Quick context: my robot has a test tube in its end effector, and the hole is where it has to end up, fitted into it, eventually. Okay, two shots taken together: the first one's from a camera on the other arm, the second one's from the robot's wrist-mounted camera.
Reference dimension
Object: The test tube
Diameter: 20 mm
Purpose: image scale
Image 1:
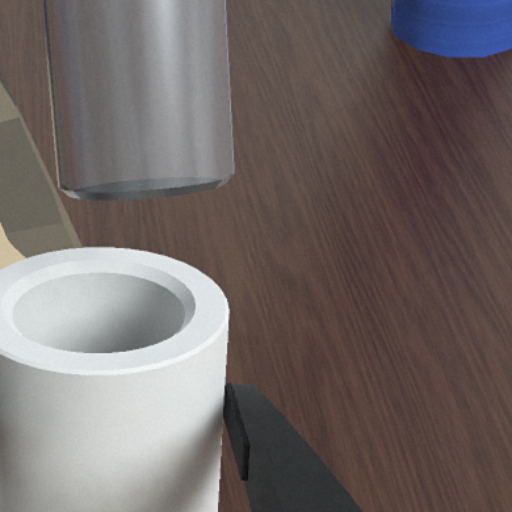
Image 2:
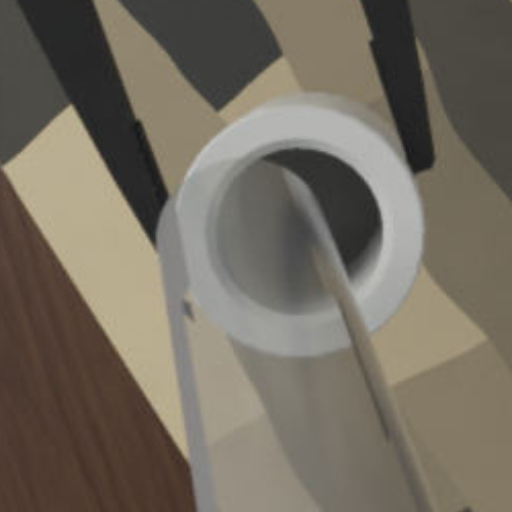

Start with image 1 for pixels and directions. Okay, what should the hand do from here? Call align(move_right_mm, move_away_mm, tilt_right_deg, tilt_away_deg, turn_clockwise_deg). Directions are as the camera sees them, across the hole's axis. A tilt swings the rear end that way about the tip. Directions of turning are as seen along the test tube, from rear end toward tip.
align(-5.6, 3.1, 5, -17, 0)
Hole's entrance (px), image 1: [98, 303]
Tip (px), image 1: [146, 188]
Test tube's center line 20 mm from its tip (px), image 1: [133, 5]
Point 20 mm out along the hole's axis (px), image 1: [97, 150]
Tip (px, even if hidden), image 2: [241, 236]
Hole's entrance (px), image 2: [299, 233]
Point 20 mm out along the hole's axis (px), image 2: [292, 251]
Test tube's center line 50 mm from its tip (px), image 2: [290, 422]
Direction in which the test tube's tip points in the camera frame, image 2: [-0.14, -0.45, 0.88]
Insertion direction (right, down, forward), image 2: [0.02, -0.21, 0.98]
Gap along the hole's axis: 17 mm
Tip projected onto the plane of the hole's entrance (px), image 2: [249, 222]
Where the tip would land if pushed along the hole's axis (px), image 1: [144, 315]
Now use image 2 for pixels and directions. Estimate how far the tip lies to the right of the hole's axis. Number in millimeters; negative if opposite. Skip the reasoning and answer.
-6
